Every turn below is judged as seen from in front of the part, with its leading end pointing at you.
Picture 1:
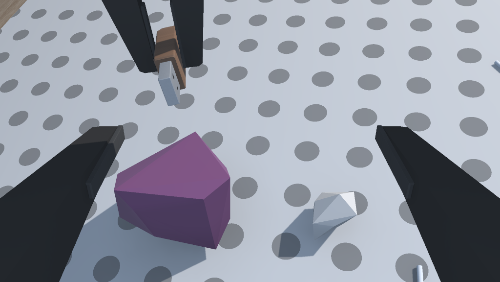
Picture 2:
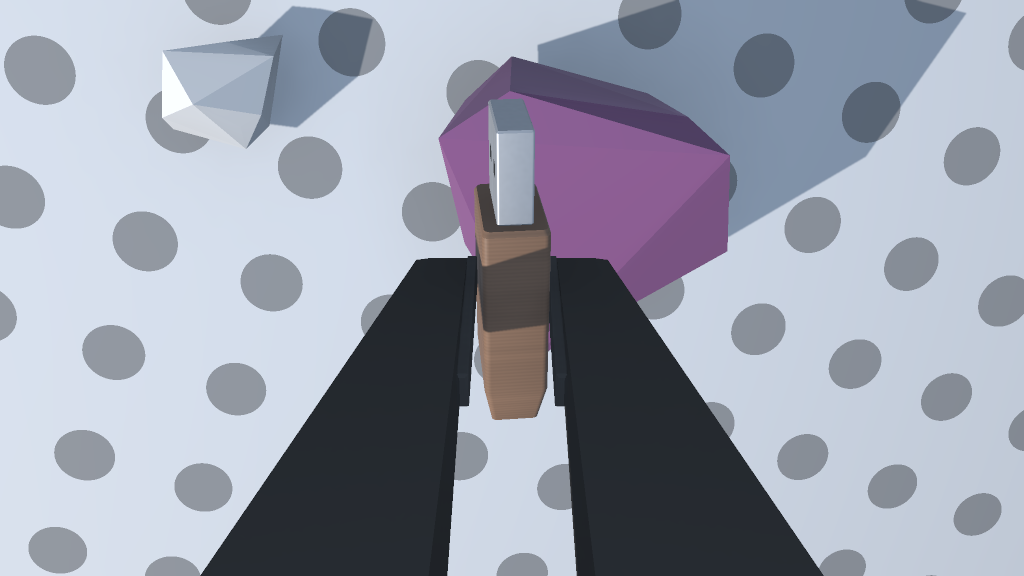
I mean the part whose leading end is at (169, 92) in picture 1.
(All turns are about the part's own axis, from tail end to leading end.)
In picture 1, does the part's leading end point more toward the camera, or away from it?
toward
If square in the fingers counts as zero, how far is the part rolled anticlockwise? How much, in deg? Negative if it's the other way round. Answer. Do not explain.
6
